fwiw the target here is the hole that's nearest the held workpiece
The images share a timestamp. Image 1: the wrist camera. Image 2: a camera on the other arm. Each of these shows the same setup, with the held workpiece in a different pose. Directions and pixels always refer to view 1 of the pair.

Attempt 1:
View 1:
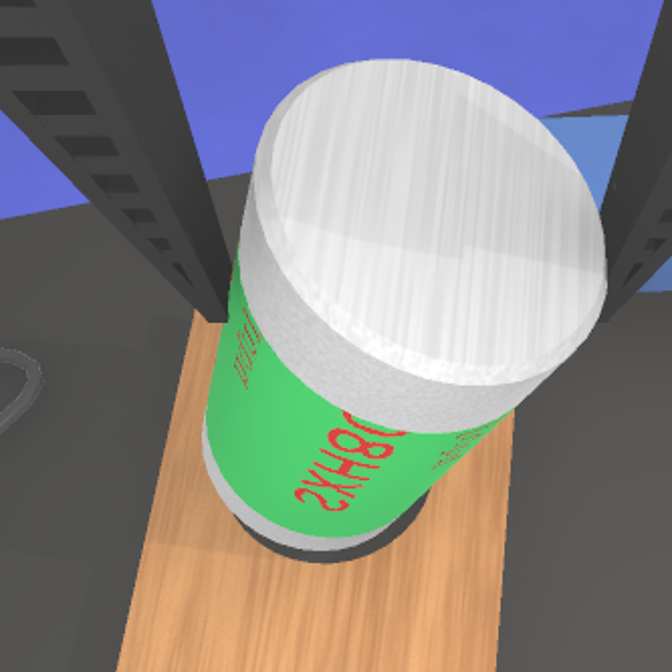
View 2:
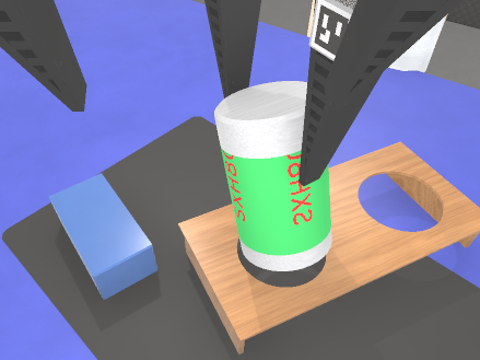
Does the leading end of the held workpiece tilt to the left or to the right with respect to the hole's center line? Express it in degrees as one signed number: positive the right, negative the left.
-18
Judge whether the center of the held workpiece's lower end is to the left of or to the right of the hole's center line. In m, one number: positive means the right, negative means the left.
-0.0026
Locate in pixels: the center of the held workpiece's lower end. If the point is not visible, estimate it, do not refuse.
(313, 447)
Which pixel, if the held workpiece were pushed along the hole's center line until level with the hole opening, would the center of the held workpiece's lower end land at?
(317, 460)

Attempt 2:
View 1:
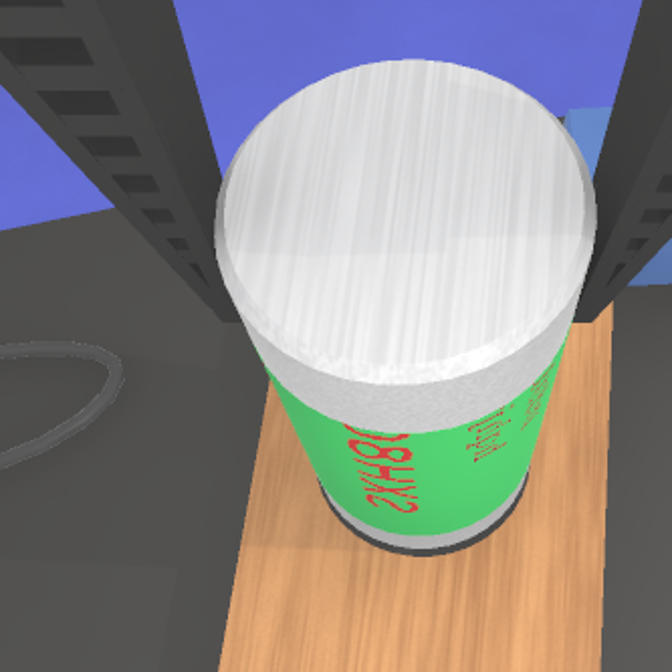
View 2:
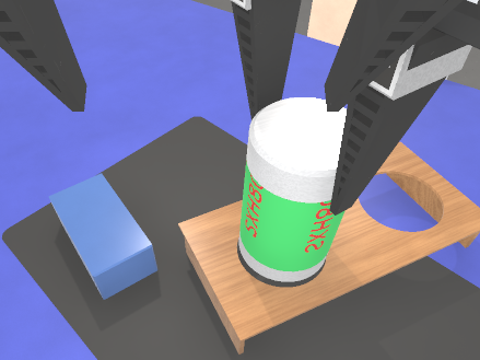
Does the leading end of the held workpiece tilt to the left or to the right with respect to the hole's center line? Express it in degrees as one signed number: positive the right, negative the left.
+2
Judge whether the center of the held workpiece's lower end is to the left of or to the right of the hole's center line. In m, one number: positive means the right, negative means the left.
0.0000
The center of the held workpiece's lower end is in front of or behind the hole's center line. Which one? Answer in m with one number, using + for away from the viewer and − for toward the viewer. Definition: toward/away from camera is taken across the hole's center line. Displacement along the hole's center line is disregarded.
-0.0002
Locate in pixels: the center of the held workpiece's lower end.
(422, 447)
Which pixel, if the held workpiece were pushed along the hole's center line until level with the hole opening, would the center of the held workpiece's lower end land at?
(422, 452)

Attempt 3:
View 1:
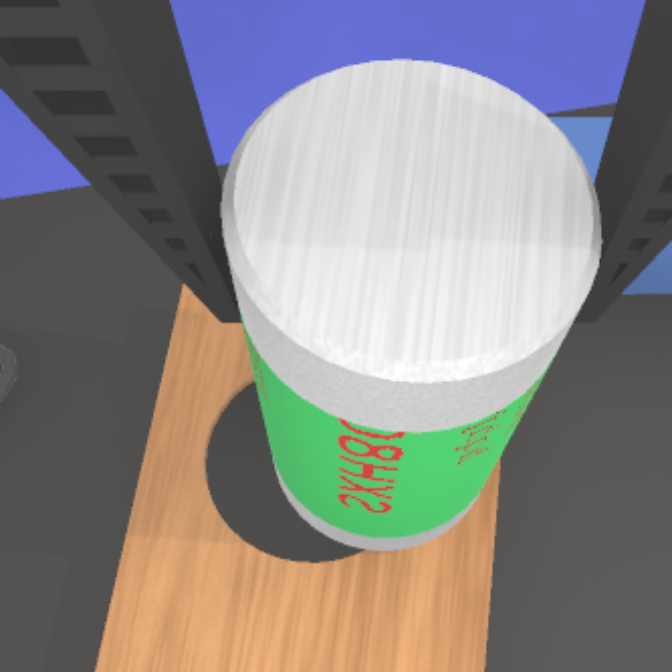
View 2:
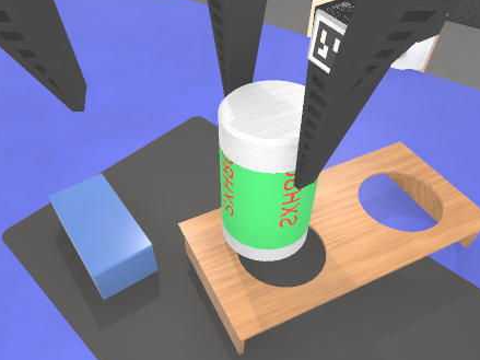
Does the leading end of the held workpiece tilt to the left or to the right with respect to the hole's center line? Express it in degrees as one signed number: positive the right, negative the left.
-3
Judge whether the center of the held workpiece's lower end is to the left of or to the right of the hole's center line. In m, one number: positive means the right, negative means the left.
+0.0170
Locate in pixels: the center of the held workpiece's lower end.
(381, 449)
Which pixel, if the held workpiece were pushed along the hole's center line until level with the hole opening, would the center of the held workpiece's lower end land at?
(381, 453)

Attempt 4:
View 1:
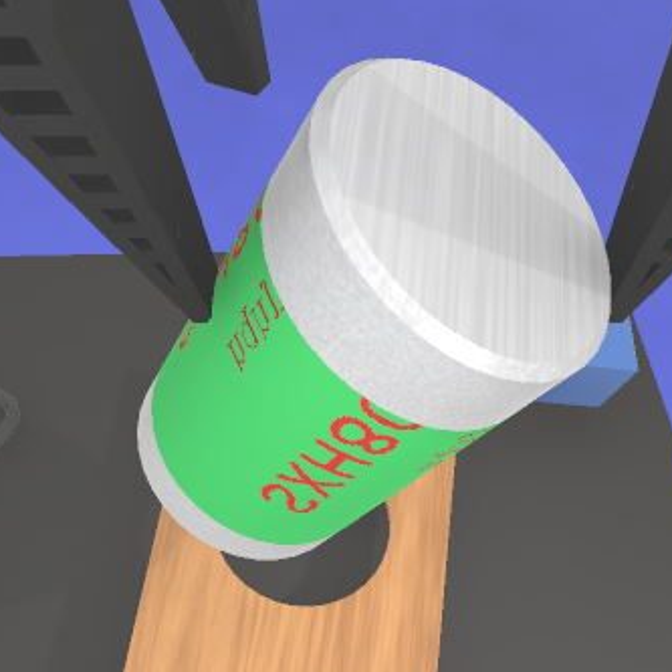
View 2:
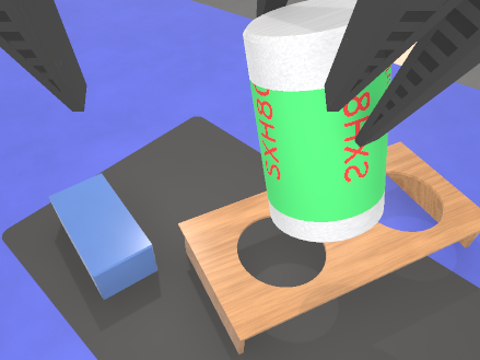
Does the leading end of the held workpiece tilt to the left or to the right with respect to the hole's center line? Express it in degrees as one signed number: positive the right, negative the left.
-16
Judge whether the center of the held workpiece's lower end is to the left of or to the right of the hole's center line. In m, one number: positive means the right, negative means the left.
-0.0188
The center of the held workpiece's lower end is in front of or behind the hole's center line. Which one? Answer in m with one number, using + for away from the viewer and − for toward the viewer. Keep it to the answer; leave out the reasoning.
-0.0088
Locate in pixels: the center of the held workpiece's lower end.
(252, 453)
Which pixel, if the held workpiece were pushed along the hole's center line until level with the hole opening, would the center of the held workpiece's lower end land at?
(237, 526)

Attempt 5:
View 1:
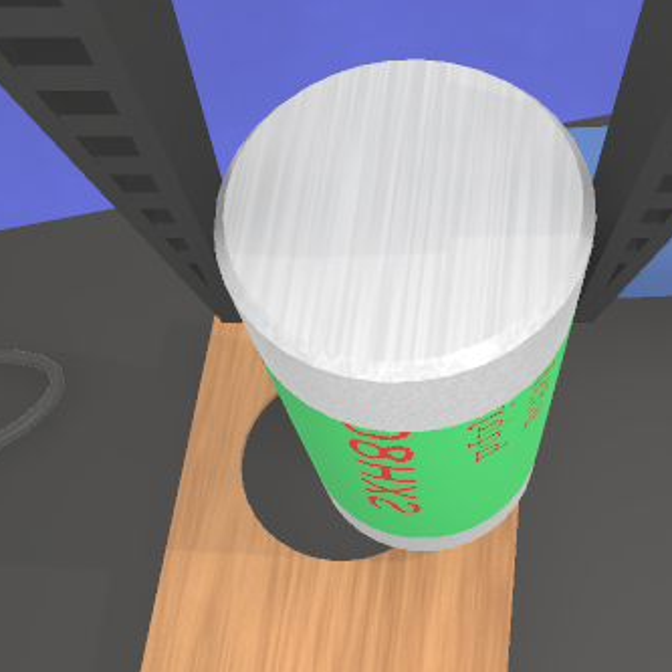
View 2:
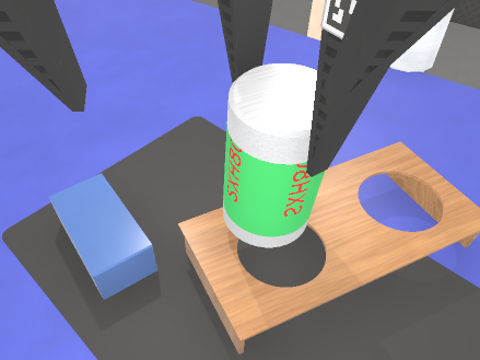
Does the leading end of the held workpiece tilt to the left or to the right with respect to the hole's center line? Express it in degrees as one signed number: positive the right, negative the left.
+3
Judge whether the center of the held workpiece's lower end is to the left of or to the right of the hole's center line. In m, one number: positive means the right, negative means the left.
+0.0214
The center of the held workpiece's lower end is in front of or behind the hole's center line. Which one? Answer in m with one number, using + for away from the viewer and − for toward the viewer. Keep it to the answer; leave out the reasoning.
-0.0036
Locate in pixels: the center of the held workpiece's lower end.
(425, 450)
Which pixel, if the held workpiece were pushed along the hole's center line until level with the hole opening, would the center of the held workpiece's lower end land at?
(424, 466)

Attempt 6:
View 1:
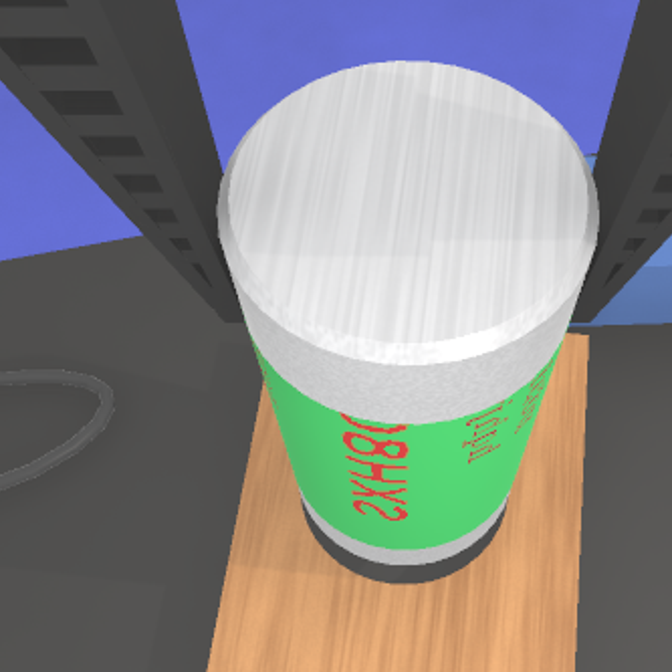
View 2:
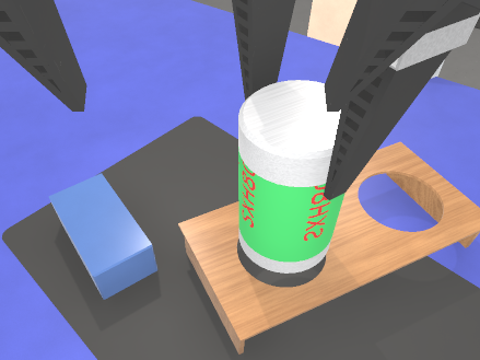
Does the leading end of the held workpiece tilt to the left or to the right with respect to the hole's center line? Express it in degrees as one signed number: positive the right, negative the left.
0
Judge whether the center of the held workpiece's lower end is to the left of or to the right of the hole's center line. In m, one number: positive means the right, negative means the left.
+0.0001
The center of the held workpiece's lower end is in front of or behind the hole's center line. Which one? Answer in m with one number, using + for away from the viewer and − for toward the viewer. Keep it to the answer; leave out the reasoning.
-0.0001
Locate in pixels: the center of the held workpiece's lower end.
(404, 465)
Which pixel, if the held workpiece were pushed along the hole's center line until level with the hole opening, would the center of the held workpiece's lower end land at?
(404, 483)
